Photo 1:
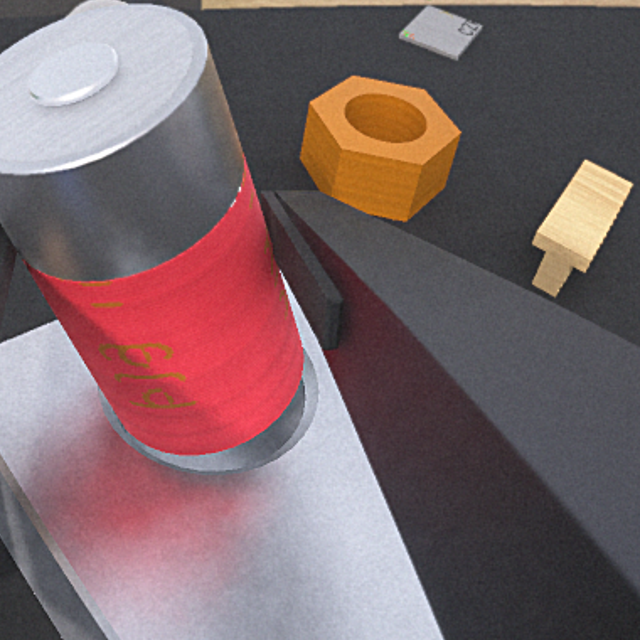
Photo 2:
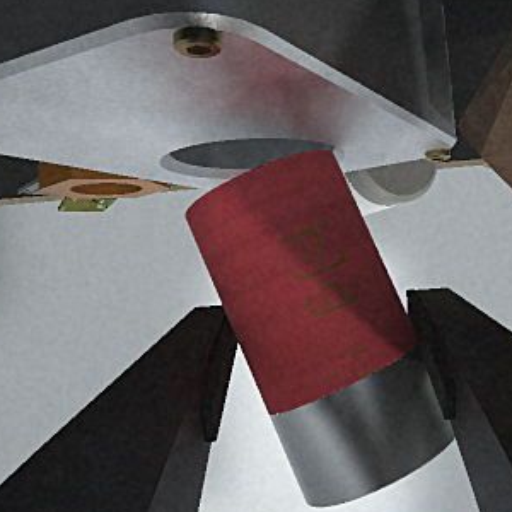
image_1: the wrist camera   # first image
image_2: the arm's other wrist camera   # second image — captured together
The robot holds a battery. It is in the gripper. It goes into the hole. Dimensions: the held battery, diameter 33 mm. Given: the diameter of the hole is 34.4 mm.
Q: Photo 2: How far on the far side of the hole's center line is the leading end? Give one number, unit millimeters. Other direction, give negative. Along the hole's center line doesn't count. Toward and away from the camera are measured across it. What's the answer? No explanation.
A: -2.2

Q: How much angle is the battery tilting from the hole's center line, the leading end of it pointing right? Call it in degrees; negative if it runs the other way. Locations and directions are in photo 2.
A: -20

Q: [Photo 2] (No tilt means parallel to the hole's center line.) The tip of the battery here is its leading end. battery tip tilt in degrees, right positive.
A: -20

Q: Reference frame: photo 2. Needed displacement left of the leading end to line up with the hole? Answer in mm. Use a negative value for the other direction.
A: +1.0

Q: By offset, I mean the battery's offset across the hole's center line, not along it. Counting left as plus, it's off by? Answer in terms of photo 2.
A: -1.0 mm

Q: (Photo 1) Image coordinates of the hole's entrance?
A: (209, 380)

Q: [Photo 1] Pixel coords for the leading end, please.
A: (206, 370)

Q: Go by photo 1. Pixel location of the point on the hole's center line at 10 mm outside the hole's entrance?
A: (214, 343)

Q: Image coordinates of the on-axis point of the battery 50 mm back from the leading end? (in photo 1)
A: (105, 145)

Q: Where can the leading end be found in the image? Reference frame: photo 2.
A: (260, 184)

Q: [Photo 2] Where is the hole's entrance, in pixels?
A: (254, 161)

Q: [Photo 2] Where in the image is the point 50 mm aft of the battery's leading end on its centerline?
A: (360, 411)

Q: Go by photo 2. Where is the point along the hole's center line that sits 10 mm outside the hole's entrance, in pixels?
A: (257, 207)

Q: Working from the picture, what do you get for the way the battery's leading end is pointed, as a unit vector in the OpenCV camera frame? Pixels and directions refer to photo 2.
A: [-0.41, -0.90, 0.11]

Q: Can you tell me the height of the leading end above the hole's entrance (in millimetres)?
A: 5.5 mm

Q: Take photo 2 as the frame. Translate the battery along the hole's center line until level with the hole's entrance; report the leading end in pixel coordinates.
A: (259, 158)

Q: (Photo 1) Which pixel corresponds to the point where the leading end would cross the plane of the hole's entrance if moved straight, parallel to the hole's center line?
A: (203, 390)
